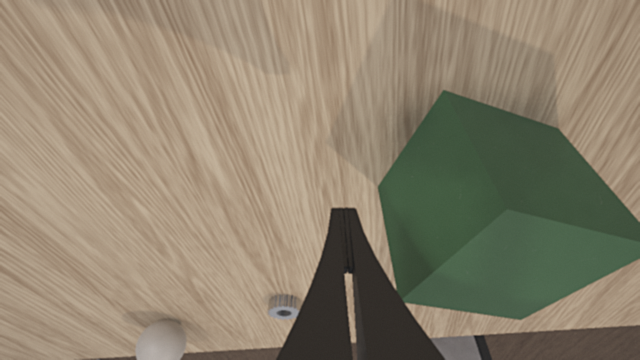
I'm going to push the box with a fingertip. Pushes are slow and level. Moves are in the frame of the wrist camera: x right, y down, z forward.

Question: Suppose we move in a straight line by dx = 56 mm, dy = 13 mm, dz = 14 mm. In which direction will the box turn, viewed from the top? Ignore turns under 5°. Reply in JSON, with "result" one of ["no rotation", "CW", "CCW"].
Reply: {"result": "no rotation"}
